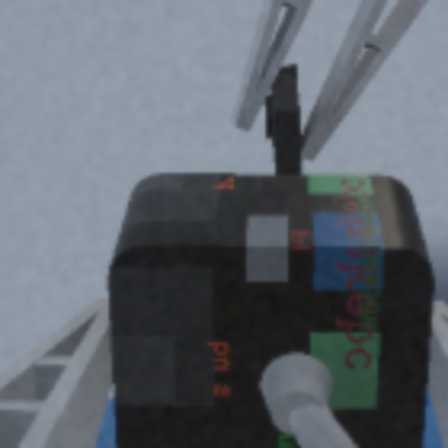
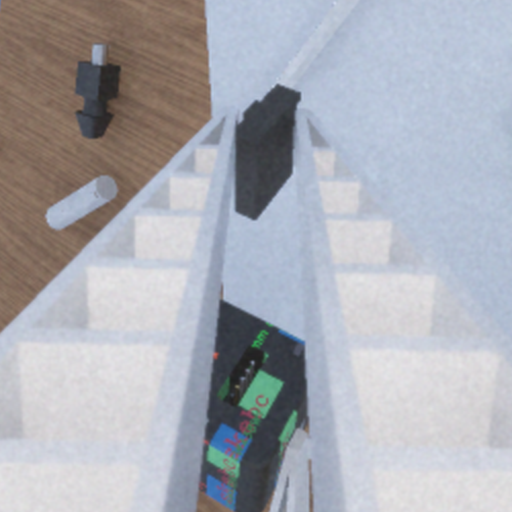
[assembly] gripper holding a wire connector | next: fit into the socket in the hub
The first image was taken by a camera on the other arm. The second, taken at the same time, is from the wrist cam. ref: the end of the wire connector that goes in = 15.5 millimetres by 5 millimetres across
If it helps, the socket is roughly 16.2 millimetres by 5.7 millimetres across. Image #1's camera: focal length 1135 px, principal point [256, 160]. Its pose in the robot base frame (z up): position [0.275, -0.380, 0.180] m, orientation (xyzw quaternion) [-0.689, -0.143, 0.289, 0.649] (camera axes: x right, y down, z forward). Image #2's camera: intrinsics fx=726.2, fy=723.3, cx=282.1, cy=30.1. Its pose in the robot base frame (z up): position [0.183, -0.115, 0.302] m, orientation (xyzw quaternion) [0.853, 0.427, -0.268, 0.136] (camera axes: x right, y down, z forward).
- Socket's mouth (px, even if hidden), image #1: [293, 295]
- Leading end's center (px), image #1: [288, 149]
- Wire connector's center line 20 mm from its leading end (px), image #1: [284, 107]
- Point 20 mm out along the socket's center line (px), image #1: [292, 231]
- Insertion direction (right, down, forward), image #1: [-0.02, 0.37, -0.93]
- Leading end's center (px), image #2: [264, 192]
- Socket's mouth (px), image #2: [243, 374]
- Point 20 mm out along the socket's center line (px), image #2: [248, 322]
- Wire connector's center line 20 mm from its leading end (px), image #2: [266, 118]
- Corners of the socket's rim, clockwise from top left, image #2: [249, 344], [269, 354], [236, 408], [215, 396]
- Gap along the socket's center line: 59 mm
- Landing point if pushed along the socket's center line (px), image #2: [246, 368]
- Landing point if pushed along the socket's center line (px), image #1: [292, 306]
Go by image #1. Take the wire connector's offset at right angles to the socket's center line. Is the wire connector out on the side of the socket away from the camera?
Yes
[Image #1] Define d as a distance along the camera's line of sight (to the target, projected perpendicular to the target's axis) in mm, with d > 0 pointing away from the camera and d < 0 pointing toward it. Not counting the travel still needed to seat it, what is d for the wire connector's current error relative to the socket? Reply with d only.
2
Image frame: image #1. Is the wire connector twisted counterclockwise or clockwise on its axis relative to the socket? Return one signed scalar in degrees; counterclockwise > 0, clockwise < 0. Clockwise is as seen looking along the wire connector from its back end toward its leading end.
-2
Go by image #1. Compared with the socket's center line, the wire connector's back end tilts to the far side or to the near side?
Near side
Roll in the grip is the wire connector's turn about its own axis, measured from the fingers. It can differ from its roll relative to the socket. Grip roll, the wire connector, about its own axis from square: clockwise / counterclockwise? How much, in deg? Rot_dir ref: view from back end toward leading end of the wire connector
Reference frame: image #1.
Clockwise, 29°
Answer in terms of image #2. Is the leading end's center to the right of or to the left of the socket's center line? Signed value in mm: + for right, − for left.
1
